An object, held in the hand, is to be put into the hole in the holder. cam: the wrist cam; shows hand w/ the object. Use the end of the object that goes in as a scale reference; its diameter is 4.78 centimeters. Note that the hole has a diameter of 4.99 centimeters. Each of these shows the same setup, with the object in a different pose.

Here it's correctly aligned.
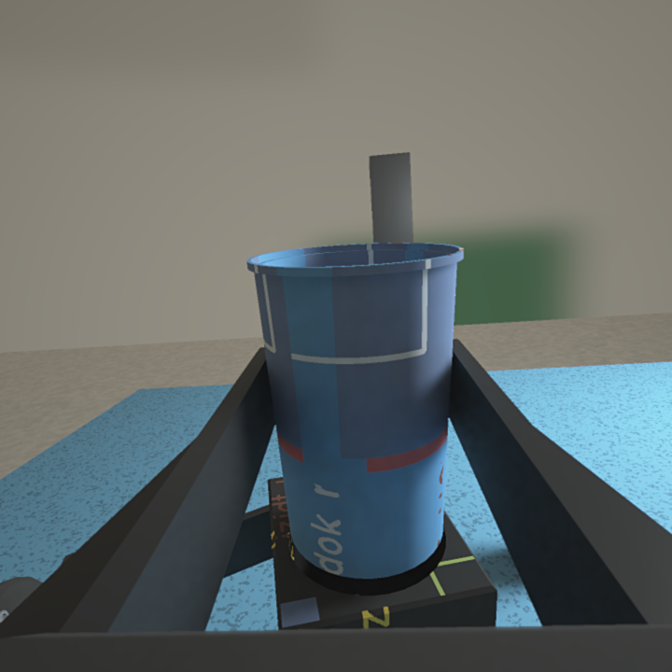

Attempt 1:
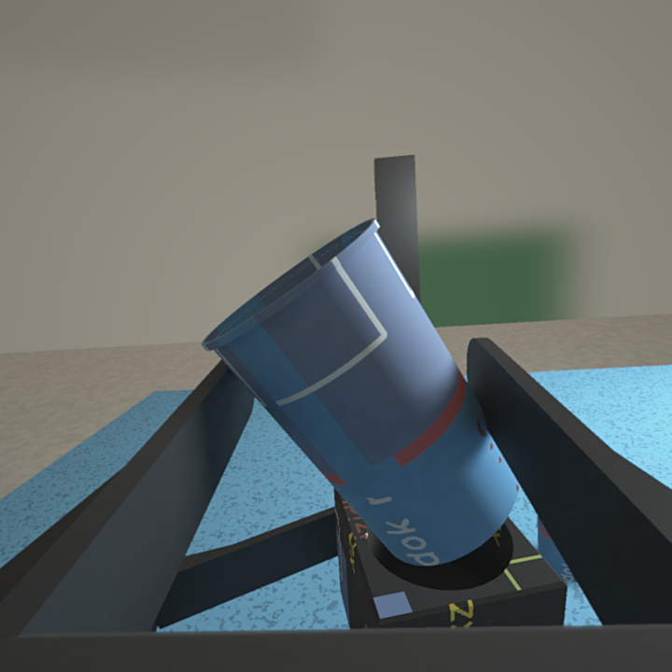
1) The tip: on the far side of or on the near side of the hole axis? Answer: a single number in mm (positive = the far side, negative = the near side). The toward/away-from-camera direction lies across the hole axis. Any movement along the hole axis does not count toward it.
-10.7
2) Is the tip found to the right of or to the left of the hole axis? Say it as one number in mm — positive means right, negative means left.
+2.7
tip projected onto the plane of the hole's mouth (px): (445, 556)

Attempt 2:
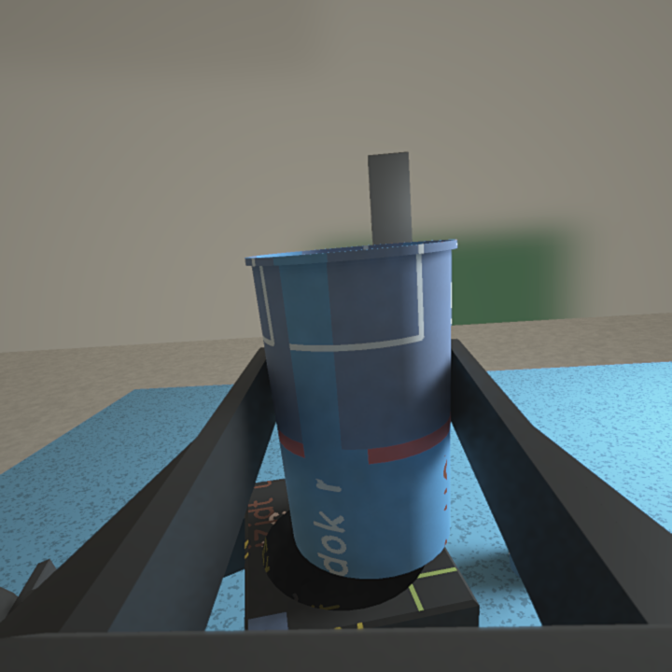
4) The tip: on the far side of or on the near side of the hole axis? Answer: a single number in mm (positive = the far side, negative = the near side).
+4.0
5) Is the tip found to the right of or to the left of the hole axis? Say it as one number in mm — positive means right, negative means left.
+8.4
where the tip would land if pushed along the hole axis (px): (371, 531)

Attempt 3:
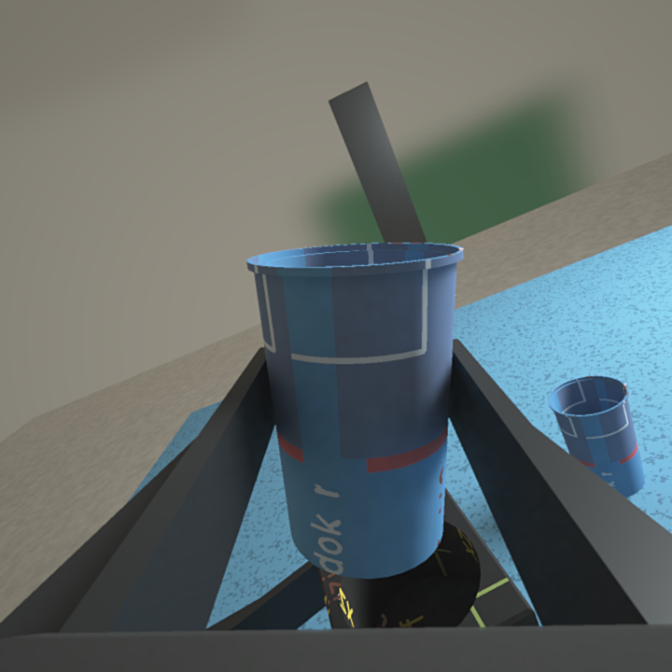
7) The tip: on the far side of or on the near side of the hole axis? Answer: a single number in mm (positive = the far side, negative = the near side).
-0.4
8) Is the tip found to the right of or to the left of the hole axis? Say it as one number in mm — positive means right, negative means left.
-4.1
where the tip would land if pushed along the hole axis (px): (396, 582)

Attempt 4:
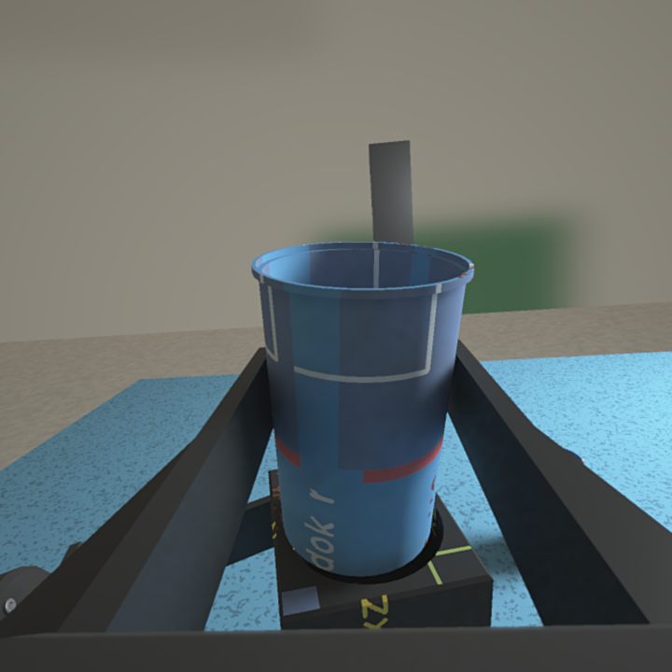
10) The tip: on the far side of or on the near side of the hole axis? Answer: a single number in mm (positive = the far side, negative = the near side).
+1.3
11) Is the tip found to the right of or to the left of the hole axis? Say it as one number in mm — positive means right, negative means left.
-2.9
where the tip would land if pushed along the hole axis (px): (356, 520)
